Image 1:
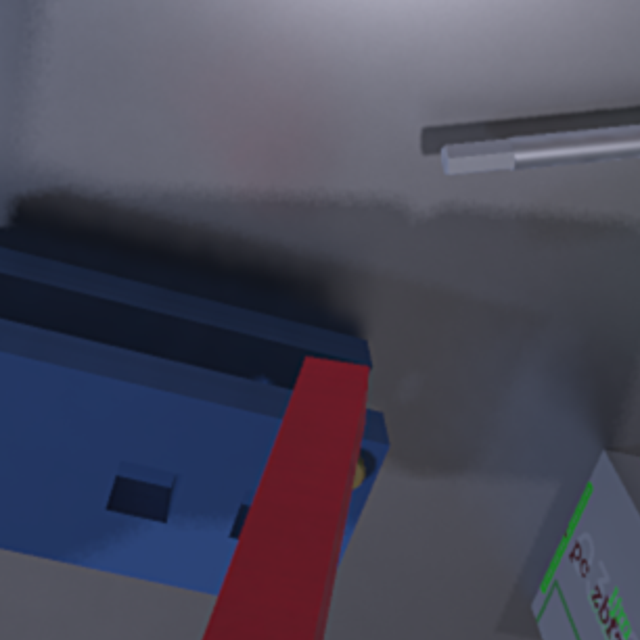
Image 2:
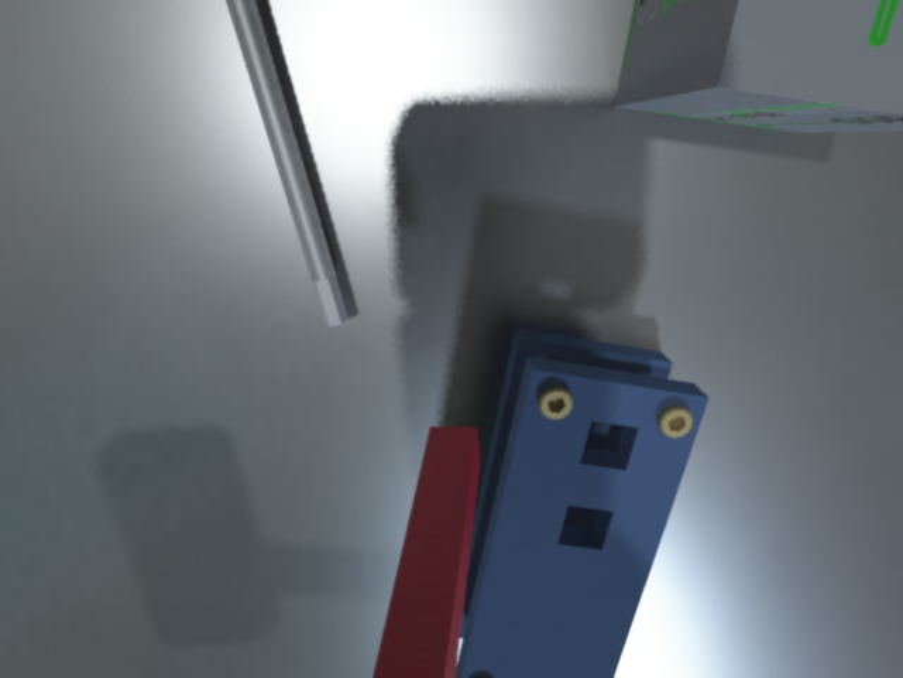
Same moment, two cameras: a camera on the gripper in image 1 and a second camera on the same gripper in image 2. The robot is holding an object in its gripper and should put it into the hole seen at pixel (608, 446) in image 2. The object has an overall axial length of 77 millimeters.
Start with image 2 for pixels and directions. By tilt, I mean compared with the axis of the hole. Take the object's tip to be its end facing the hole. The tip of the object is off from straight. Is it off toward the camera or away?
toward
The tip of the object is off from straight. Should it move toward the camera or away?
away
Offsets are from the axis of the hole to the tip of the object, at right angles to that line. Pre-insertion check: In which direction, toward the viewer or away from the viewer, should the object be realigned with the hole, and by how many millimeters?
Away from the viewer, 14.2 mm
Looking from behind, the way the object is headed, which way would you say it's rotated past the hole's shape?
Counterclockwise.
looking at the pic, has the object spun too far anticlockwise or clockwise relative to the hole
anticlockwise
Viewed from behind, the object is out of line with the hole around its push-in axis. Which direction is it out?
Counterclockwise
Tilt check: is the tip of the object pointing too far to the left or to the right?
right
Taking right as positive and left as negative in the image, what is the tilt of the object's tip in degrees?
12°
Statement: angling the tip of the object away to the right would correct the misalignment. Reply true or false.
false
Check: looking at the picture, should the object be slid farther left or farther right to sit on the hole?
Farther right
